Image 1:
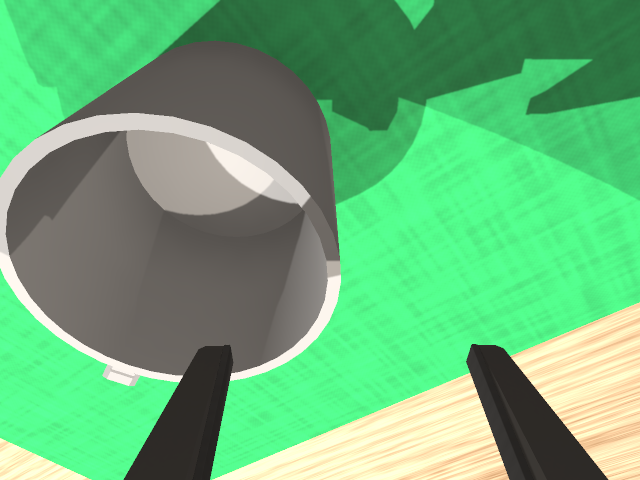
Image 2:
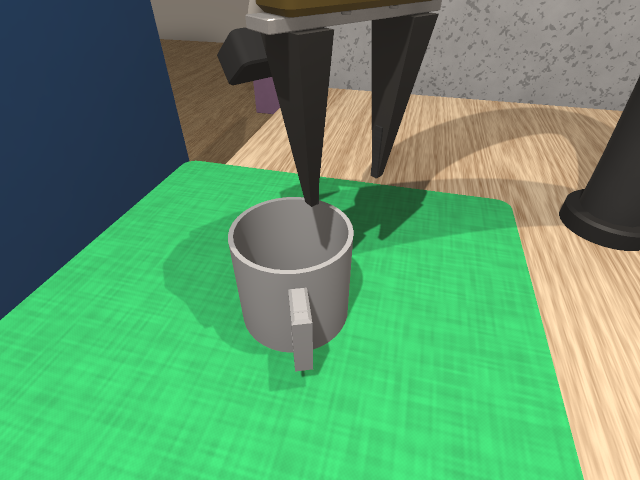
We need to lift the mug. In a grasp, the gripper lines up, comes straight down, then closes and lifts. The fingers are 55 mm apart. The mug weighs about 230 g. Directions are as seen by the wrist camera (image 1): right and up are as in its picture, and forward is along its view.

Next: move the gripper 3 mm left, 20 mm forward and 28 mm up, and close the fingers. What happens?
It's held firmly, and lifts cleanly.
